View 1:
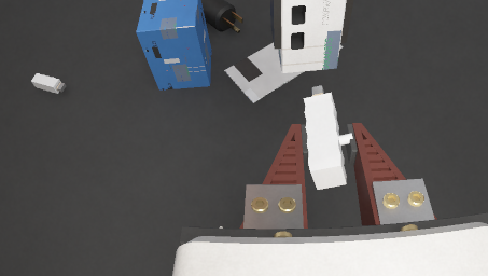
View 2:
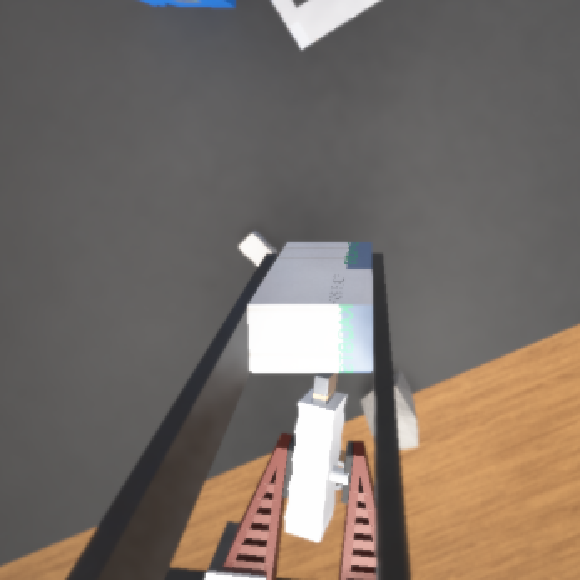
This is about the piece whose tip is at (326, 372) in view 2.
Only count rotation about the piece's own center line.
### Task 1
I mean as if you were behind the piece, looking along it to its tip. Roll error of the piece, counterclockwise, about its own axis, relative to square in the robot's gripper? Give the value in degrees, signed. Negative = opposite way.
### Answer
+16
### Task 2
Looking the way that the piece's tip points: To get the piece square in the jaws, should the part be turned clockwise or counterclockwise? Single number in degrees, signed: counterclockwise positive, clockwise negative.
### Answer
-16
